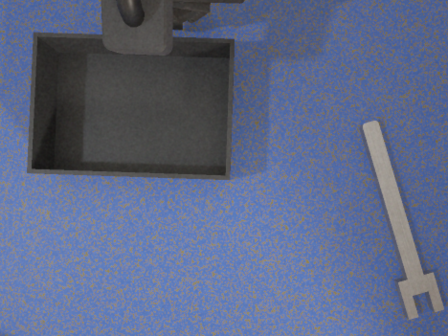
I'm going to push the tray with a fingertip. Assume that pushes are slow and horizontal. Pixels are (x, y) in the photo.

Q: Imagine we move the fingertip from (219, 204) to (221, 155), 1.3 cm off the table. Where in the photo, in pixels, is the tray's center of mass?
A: (139, 111)

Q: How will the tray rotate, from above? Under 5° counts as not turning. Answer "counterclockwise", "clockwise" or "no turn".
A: counterclockwise
